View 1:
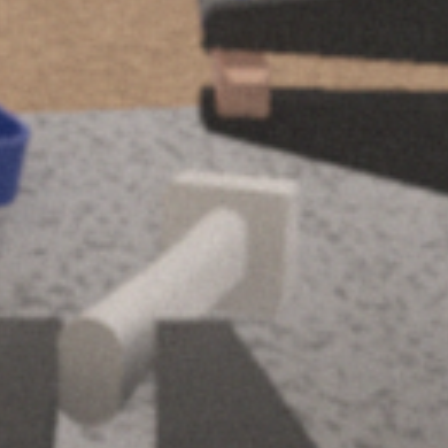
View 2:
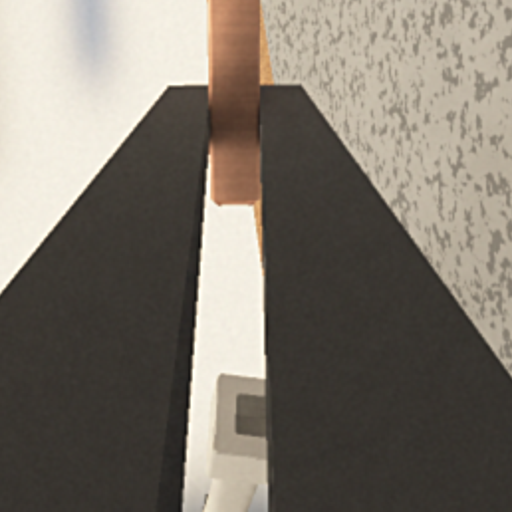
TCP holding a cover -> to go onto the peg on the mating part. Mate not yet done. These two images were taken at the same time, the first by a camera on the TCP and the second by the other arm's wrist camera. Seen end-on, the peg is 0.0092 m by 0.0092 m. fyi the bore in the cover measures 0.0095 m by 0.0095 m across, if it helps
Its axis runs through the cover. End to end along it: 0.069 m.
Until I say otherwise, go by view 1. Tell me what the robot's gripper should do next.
Swing the cover's rear end 14 deg to the right and 14 deg further from the camera, pivoting on its leading end. Shift the cover 6 mm to the right and 3 mm nearer to the camera. Then guide it straight on.
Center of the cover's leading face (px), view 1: (237, 235)
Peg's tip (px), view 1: (245, 96)
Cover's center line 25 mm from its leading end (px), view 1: (195, 274)
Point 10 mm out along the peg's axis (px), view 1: (249, 113)
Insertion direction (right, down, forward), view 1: [-0.01, -0.41, 0.91]
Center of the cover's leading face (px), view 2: (256, 415)
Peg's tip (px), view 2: (235, 198)
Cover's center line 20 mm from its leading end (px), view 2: (241, 463)
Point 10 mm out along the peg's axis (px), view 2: (235, 244)
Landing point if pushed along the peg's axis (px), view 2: (256, 187)
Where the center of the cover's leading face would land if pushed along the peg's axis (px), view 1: (219, 117)

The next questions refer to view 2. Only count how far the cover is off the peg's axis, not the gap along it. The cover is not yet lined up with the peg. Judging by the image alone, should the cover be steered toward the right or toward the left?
Toward the left

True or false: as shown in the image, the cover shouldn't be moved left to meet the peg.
False

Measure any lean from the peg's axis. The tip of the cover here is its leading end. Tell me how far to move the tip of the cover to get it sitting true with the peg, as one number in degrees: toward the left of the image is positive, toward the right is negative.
10°
